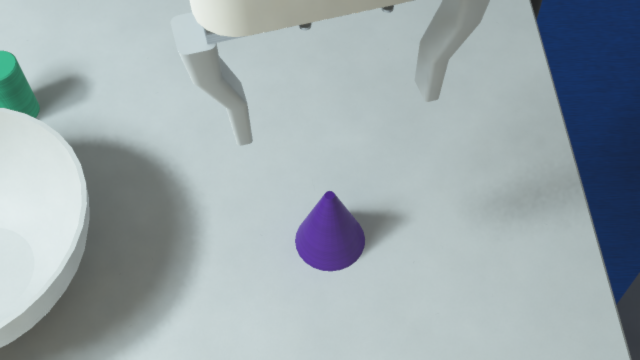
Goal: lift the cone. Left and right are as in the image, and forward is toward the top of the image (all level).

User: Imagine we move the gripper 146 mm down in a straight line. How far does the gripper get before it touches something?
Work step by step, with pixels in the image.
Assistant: Path of the gripper's tip: [335, 109] to [335, 254]
Height above the table: 153 mm to 7 mm
Nothing is in the way.
Answer: All the way
